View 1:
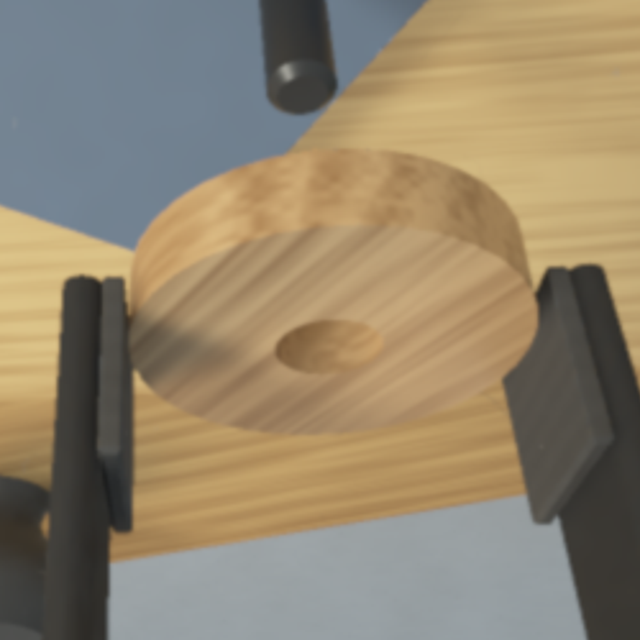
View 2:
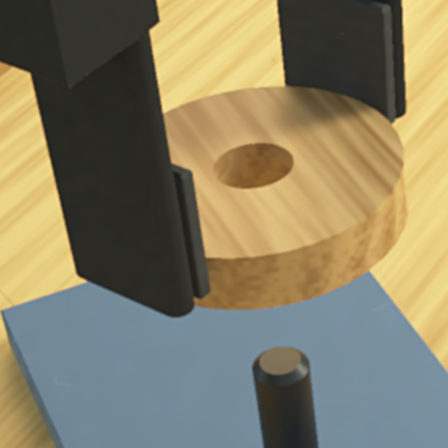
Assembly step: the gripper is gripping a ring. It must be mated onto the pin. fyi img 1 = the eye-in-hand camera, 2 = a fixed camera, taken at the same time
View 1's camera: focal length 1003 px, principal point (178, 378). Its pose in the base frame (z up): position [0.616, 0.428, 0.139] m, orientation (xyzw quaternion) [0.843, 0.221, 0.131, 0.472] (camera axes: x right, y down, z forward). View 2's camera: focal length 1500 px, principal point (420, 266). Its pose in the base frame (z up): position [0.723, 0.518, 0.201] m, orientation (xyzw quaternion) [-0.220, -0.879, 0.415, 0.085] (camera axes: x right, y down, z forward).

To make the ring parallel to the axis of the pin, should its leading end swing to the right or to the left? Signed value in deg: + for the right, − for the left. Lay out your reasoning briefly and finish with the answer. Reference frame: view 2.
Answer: Leading end at (261, 217)
10 mm back along its center line: (252, 156)
If it were straight, that would be at (254, 157)
The difference has a component of 1.9 px to the left
At about 7.59 px/mm, that's 1.9 / 7.59 = 0.3 mm
Its back end leans asin(0.3 / 10) = 2° that way, so its leading end points to the right
Final answer: -2
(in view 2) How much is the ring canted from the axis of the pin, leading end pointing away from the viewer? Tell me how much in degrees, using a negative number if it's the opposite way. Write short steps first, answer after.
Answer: Leading end at (261, 217)
10 mm back along its center line: (252, 156)
If it were straight, that would be at (254, 157)
The difference has a component of 1.6 px away from the viewer
At about 4.37 px/mm, that's 1.6 / 4.37 = 0.4 mm
Its back end leans asin(0.4 / 10) = 2° that way, so its leading end points toward the viewer
Final answer: -2
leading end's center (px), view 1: (322, 277)
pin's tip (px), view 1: (302, 95)
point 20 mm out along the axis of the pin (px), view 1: (316, 226)
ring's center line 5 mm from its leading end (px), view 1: (326, 318)
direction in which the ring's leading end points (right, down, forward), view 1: [0.00, -0.88, 0.48]
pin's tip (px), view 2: (280, 360)
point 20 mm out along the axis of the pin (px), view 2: (266, 256)
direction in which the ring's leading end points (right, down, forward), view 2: [0.06, 0.79, 0.62]
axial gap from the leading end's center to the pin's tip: 26.9 mm
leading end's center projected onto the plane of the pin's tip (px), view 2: (279, 360)
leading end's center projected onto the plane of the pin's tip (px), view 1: (302, 95)
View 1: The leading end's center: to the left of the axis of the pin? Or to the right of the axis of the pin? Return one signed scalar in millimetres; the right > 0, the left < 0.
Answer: 0.0
